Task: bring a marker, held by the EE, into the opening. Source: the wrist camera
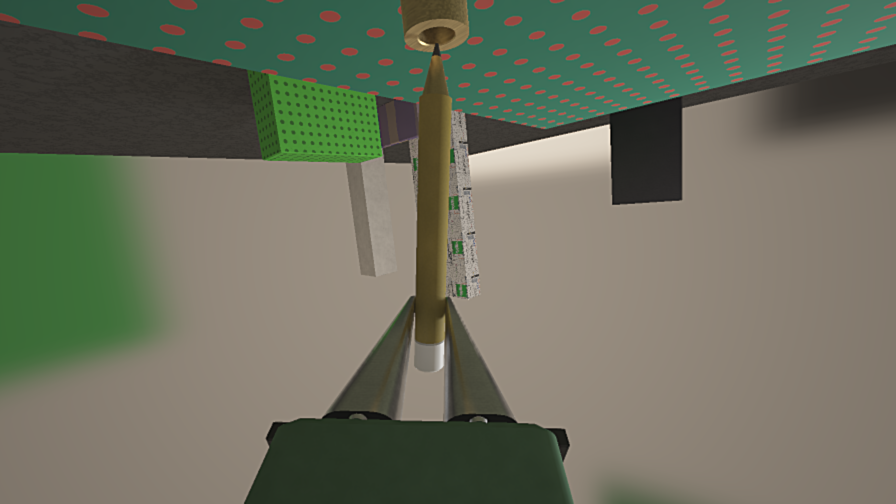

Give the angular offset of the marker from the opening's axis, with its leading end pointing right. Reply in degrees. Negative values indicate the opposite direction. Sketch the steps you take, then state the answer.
Leading end at (436, 43)
50 mm back along its center line: (433, 161)
If it were straight, that would be at (448, 160)
The difference has a component of 14.2 px left
At about 2.18 px/mm, that's 14.2 / 2.18 = 6.5 mm
Its tail end leans asin(6.5 / 50) = 7° that way, so its leading end points right
Answer: 7
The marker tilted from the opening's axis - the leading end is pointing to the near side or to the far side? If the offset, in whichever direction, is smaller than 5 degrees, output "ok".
ok
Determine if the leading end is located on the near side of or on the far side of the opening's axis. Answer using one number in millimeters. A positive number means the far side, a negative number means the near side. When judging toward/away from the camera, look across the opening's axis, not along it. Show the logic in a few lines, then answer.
Leading end at (436, 43), opening at (436, 36)
Gap along the axis ≈ 2.2 mm
Pushed straight in, it lands at (436, 38)
Its miss has a component of 1.3 px to the far side
Scale that way ≈ 1.13 px/mm
Offset = 1.3 / 1.13 = 1.2 mm
Answer: 1.2
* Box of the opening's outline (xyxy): [418, 27, 455, 45]
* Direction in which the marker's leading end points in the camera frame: [0.03, -0.99, -0.14]
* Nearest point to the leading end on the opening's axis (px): (437, 42)
